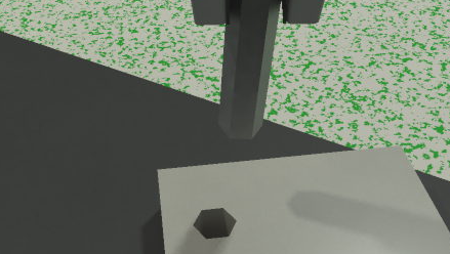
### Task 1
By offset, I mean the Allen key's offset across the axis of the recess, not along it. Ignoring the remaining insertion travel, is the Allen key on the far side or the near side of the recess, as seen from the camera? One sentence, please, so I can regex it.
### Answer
It is on the far side.

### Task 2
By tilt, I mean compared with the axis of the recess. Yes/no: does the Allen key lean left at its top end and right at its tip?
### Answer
no

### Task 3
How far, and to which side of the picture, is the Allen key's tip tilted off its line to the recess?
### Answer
3.2° to the left

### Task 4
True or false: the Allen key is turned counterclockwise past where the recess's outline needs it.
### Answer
False

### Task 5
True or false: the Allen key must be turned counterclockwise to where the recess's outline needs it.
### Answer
True

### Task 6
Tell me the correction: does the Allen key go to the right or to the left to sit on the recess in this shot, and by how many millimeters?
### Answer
To the left, 5.9 millimeters

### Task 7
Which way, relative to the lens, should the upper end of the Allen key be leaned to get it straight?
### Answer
Away from the lens

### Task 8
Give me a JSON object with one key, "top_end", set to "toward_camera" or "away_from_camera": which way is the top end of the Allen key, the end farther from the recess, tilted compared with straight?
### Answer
{"top_end": "toward_camera"}
